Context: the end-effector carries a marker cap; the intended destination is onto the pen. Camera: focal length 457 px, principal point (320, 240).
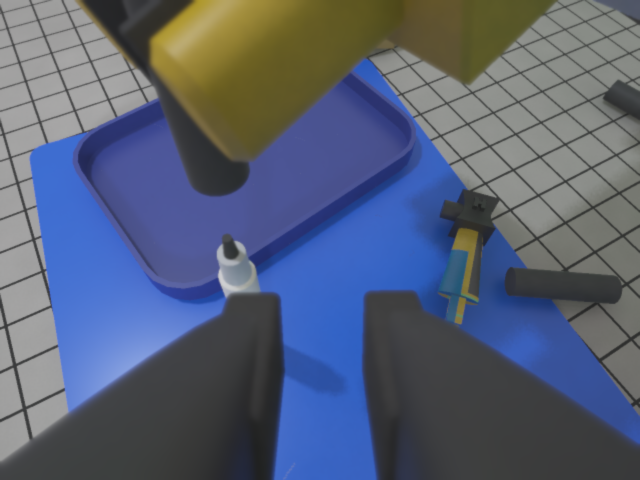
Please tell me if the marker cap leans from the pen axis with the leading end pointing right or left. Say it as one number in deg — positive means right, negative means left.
0
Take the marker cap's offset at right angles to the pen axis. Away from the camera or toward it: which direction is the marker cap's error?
Toward the camera.
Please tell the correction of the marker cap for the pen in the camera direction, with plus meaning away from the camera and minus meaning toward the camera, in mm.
+1.2 mm
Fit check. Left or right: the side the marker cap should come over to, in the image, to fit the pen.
Left
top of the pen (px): (226, 237)
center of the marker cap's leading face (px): (218, 172)
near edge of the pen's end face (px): (227, 242)
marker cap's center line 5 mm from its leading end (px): (214, 156)
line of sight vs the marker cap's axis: 40 degrees
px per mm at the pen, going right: 4.0
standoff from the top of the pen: 26.4 mm
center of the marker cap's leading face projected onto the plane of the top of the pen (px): (236, 239)
